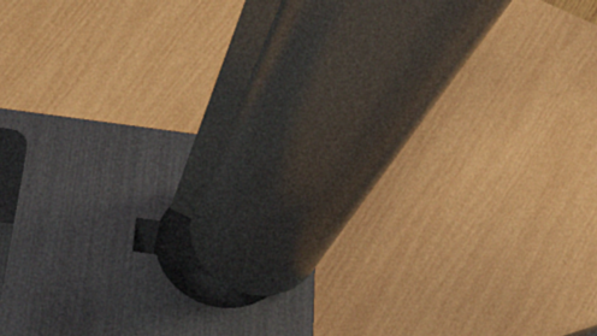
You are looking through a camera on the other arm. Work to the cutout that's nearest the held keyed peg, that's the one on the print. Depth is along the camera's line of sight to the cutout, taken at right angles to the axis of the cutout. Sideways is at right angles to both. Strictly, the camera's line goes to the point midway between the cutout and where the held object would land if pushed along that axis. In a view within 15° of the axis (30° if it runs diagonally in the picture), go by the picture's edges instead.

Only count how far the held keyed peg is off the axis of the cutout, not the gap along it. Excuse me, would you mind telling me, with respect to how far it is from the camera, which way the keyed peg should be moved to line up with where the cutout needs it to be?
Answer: Nearer the camera

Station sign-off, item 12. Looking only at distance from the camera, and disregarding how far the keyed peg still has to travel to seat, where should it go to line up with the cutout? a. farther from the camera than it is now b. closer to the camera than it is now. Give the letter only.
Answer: b

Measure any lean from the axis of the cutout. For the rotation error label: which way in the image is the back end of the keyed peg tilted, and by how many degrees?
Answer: Right, 4°

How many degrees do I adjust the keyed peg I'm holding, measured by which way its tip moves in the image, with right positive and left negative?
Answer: 4°

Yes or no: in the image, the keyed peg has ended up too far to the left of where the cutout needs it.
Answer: No

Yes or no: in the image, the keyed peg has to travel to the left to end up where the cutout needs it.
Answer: Yes

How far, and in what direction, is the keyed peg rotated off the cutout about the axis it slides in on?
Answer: 21 degrees clockwise

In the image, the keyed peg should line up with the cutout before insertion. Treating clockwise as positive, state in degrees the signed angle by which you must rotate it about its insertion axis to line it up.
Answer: -21°
